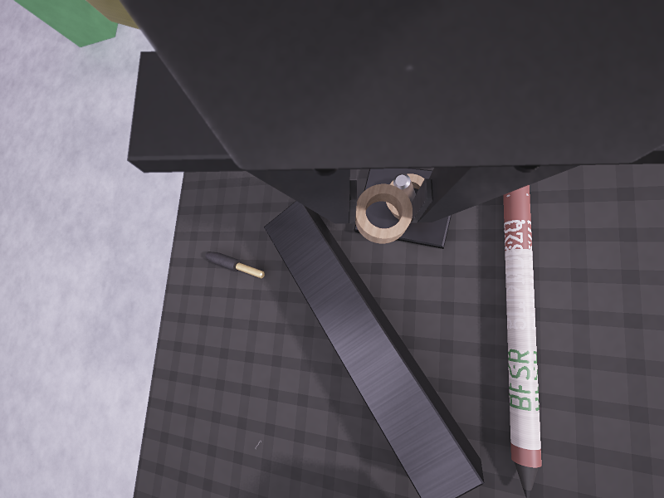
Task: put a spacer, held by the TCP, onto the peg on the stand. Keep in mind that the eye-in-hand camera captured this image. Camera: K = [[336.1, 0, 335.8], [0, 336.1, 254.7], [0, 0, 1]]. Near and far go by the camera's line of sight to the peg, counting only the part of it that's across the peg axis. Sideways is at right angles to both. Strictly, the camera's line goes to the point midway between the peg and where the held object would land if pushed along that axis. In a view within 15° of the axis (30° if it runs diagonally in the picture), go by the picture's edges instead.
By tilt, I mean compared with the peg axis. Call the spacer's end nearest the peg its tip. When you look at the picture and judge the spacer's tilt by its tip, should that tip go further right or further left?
The tip should go further right.

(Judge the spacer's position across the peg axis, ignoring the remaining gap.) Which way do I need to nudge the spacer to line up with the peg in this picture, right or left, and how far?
Right, 13.7 mm

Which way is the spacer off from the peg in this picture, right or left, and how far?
Left, 13.7 mm

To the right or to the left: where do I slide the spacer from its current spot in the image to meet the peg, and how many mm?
To the right, 13.7 mm

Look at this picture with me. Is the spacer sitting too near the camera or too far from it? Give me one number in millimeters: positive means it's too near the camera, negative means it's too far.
+12.2 mm

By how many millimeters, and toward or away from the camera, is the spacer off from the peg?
12.2 mm toward the camera.

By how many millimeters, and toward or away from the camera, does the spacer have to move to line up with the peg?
12.2 mm away from the camera.
